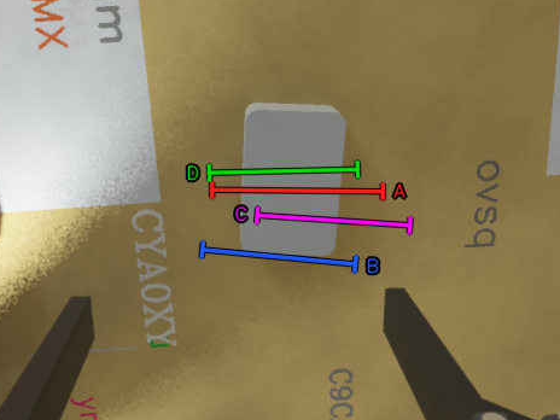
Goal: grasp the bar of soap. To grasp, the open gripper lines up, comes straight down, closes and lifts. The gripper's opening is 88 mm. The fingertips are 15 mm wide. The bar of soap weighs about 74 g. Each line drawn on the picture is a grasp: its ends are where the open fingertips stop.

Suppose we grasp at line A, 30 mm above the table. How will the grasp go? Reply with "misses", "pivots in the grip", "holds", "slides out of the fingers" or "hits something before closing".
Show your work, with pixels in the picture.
Open fingertips: (212, 189) and (382, 191)
Way in: clear.
Between the pads: nothing. They close 7 mm short of it.
Answer: misses
